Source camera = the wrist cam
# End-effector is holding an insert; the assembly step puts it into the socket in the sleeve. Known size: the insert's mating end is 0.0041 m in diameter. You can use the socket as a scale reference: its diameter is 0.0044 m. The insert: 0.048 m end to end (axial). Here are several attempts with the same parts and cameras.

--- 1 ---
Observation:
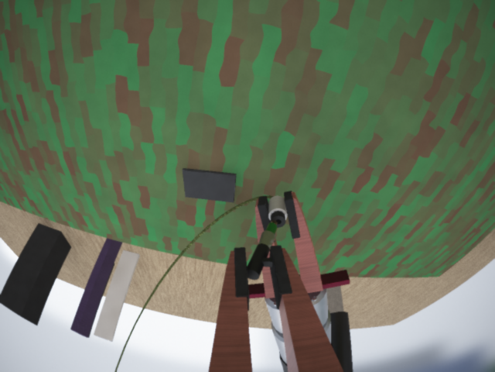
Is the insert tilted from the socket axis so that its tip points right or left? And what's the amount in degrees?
Right, 15 degrees
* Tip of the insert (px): [274, 222]
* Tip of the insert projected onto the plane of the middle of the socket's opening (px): [274, 221]
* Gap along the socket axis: 1 mm

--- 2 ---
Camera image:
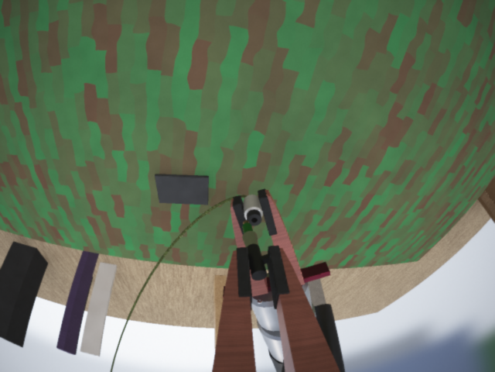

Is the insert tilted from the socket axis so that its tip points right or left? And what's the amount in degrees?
Left, 5 degrees

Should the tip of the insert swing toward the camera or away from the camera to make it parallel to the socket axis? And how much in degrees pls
0 degrees
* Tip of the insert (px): [246, 222]
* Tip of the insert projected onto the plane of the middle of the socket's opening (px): [245, 221]
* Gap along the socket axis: 2 mm

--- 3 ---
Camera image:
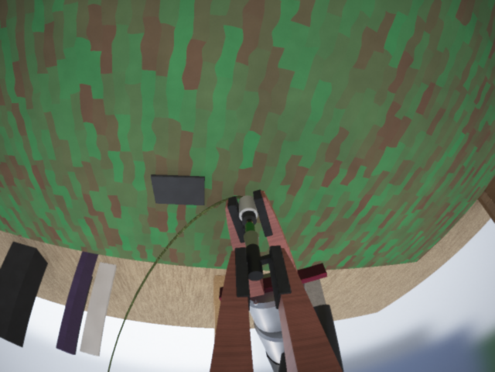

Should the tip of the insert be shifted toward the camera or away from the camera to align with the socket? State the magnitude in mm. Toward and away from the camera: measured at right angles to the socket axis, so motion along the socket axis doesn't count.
0 mm

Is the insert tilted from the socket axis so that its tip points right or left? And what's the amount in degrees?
0 degrees

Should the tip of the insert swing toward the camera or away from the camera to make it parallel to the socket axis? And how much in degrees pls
0 degrees
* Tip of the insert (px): [249, 221]
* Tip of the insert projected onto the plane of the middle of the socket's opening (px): [249, 221]
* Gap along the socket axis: 0 mm

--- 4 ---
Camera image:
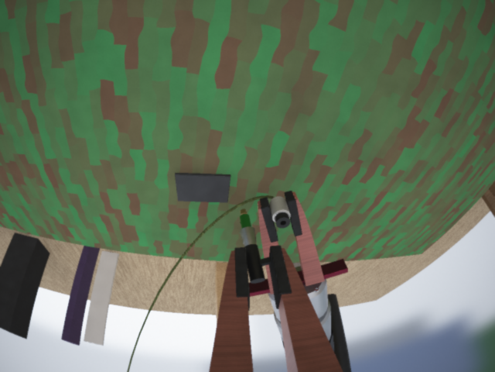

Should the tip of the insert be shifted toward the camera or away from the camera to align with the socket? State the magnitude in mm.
Away, 20 mm

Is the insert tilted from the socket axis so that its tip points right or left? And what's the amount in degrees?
Left, 4 degrees

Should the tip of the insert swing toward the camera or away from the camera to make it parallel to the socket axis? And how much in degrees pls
Away, 19 degrees
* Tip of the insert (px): [243, 210]
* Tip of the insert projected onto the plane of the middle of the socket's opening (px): [243, 208]
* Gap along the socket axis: 2 mm

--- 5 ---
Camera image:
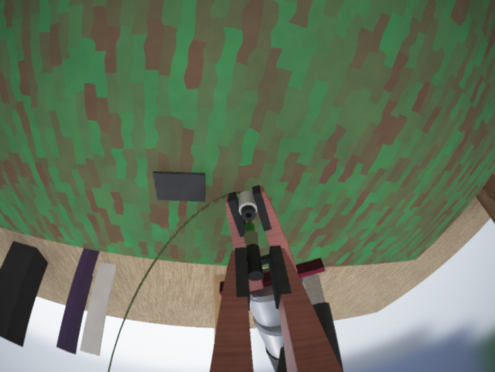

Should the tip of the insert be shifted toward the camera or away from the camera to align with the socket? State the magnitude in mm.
0 mm

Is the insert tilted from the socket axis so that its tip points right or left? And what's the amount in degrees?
0 degrees

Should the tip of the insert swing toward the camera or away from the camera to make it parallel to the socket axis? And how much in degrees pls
0 degrees
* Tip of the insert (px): [249, 221]
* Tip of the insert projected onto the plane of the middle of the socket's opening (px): [248, 215]
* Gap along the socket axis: 7 mm

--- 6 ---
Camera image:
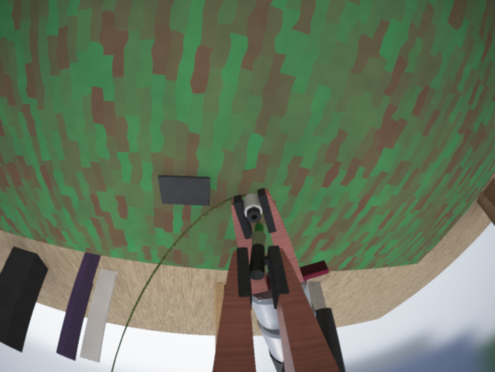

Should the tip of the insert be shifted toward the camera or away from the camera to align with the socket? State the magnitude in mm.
Away, 1 mm

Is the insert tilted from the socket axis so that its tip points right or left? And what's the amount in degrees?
Right, 8 degrees

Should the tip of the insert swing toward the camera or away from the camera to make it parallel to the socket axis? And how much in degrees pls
Toward, 2 degrees
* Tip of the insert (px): [259, 223]
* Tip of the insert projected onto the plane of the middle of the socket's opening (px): [258, 215]
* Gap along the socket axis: 9 mm

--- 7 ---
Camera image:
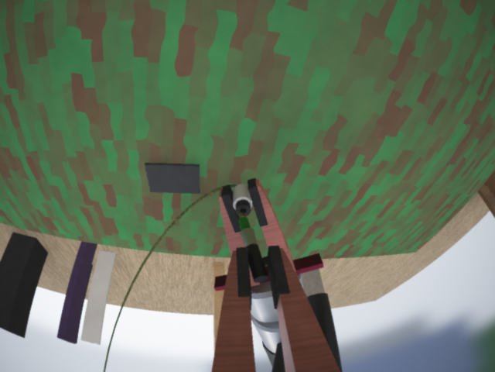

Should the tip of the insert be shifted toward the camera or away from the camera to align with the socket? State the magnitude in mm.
0 mm

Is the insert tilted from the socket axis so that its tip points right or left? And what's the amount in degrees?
Left, 10 degrees

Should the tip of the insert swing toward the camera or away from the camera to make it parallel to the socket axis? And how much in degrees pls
Away, 12 degrees
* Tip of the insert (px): [241, 214]
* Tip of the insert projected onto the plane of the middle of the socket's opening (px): [241, 211]
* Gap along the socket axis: 3 mm

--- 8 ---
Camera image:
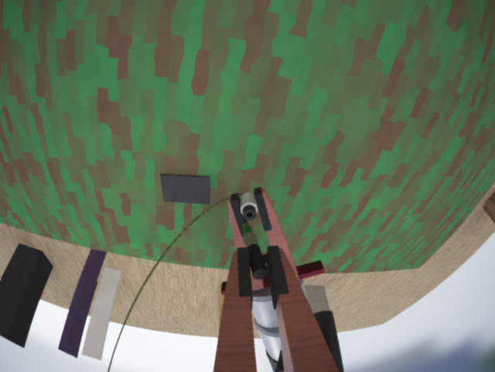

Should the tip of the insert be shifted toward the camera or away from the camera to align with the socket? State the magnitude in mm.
Away, 2 mm

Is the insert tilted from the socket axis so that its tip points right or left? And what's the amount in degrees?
Left, 8 degrees

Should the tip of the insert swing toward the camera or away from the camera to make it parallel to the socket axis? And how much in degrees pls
Toward, 2 degrees
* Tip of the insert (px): [246, 225]
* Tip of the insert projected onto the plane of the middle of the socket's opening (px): [245, 213]
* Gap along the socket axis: 15 mm
